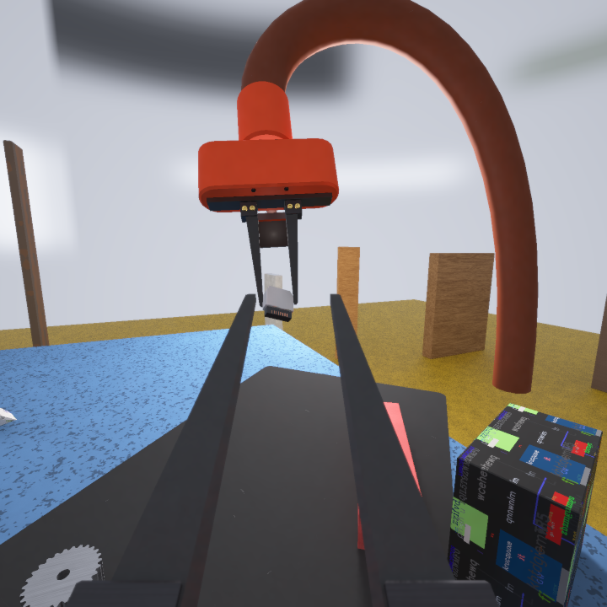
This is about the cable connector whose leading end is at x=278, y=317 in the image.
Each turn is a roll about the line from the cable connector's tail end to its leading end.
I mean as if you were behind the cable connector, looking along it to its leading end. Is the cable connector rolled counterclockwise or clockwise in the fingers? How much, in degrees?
counterclockwise, 24°
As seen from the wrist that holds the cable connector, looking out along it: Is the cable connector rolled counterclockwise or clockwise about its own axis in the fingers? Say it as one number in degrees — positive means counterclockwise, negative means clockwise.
24
